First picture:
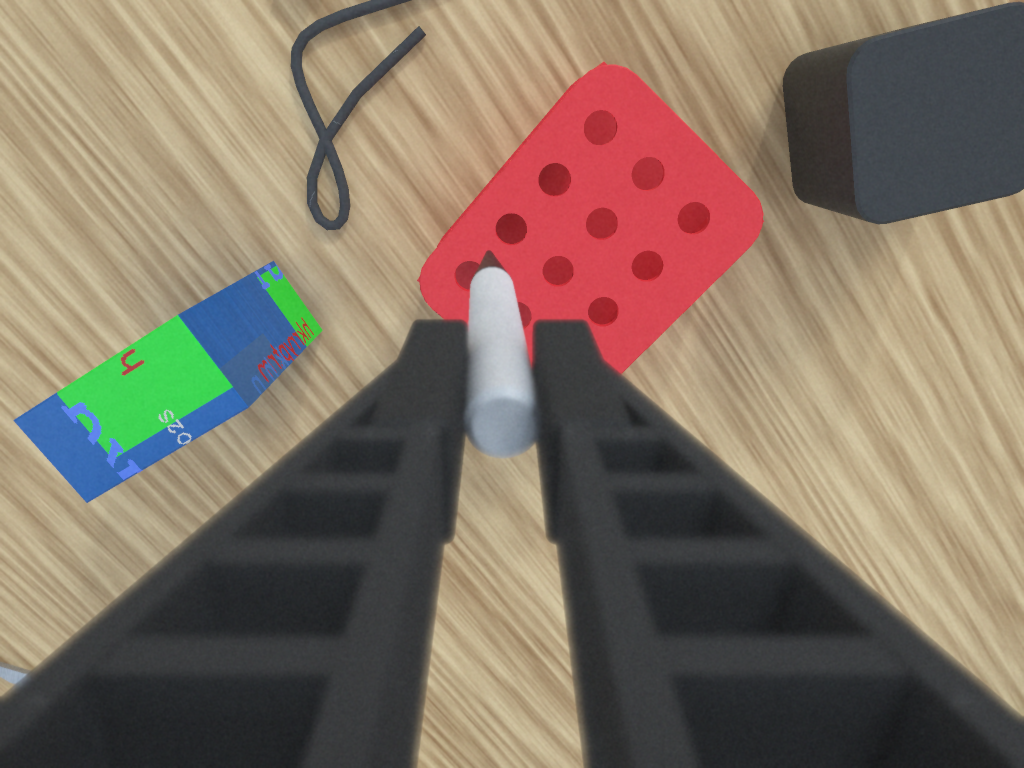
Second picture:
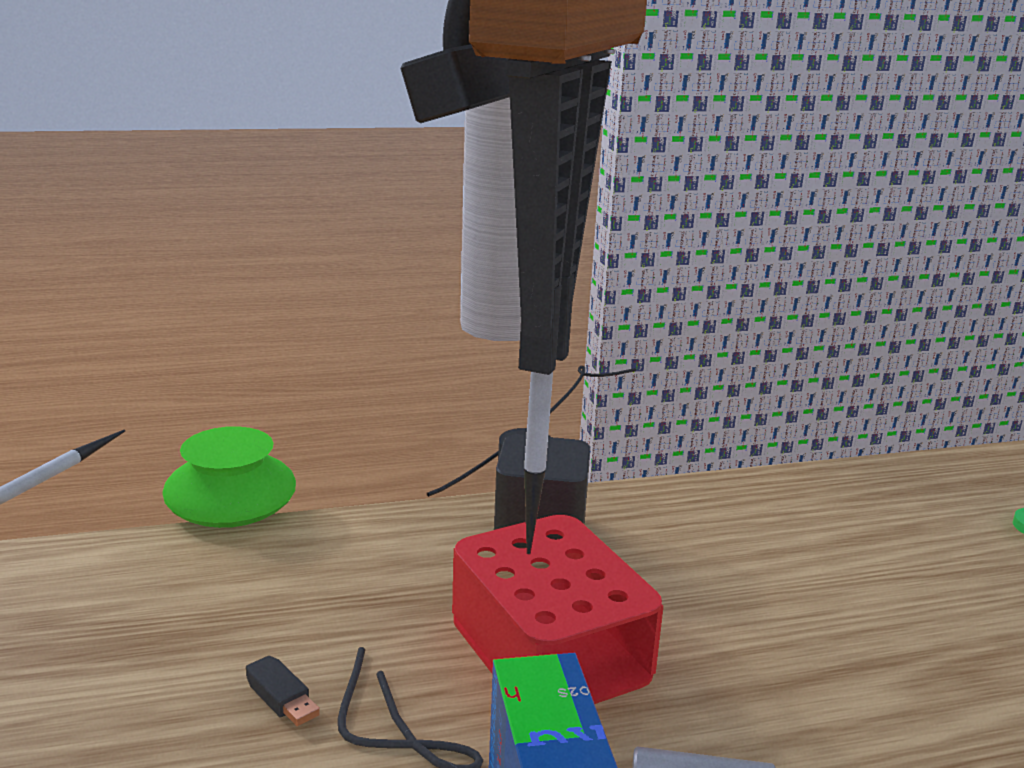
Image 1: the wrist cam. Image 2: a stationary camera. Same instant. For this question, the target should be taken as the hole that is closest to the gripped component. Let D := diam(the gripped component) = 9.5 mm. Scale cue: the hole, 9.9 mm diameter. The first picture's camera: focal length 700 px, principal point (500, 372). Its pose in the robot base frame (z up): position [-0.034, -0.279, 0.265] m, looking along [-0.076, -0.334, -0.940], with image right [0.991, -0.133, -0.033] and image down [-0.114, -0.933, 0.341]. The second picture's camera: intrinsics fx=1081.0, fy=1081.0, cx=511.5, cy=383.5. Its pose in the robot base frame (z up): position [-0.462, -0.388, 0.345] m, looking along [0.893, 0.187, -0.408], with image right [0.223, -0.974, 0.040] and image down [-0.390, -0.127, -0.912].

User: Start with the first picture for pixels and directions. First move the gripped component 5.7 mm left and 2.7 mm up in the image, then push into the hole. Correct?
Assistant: No. That move goes the wrong way. Tilt the gripped component's tail end 4° left, pivoting on its tip. Move the gripped component 5.7 mm right and 2.7 mm up in the image. Then guide it straight in.
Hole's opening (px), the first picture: (511, 229)
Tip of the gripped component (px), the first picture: (489, 253)
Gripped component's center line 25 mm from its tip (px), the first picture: (490, 271)
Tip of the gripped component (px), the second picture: (528, 553)
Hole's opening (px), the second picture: (524, 594)
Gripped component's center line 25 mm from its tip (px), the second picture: (532, 504)
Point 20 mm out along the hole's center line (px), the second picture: (526, 558)
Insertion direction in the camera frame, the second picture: [-0.04, 0.91, 0.41]
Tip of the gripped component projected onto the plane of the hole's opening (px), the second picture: (525, 602)
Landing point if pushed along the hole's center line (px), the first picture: (493, 238)

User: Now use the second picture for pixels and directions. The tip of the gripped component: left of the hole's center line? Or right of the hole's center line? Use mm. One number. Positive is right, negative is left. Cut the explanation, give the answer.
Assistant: 0.8

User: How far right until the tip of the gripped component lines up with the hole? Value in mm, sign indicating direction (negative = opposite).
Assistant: -0.8
